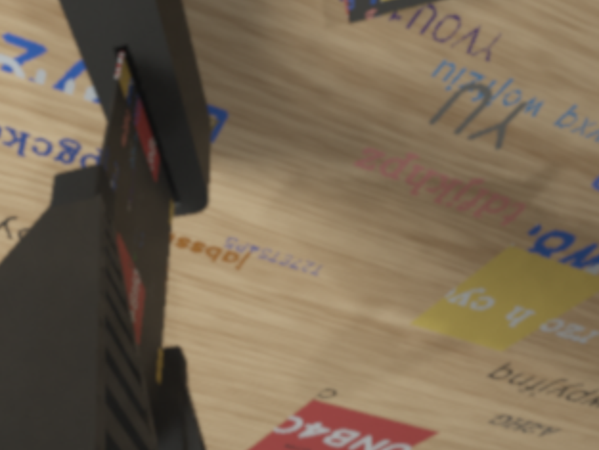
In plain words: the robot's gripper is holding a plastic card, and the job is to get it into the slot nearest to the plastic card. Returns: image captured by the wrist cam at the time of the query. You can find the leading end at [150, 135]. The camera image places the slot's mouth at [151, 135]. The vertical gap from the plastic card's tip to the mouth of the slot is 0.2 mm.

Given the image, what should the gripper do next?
It's lined up and straight, so push it straight in.

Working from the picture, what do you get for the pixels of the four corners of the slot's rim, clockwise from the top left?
[115, 49], [127, 46], [179, 203], [169, 205]

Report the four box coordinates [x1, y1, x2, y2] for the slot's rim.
[115, 46, 179, 205]

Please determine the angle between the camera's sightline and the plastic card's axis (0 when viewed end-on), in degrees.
38 deg

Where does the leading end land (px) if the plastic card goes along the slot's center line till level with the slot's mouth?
[150, 135]
